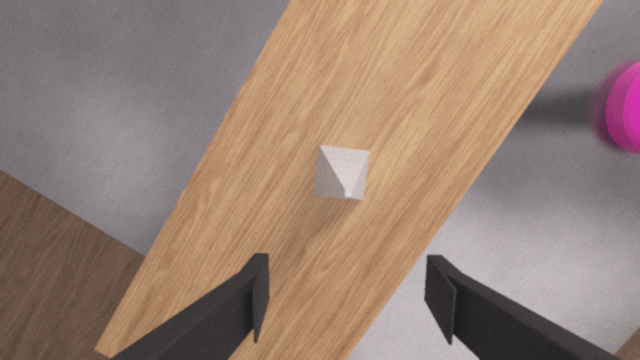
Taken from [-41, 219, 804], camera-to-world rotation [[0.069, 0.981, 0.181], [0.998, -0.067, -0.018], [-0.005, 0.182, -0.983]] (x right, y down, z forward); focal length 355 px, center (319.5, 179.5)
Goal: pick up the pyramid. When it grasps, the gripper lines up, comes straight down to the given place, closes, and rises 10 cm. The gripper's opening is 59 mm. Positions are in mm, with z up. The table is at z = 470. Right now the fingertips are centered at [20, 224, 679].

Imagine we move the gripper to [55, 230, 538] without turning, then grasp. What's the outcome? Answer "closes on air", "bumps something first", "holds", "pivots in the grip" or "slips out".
closes on air

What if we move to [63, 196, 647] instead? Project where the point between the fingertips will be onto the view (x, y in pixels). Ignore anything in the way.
[290, 331]

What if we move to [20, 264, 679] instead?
[453, 270]

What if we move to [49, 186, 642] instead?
[269, 302]

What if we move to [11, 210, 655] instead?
[310, 236]

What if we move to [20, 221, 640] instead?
[335, 241]

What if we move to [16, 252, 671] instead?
[415, 255]

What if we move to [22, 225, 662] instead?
[346, 263]
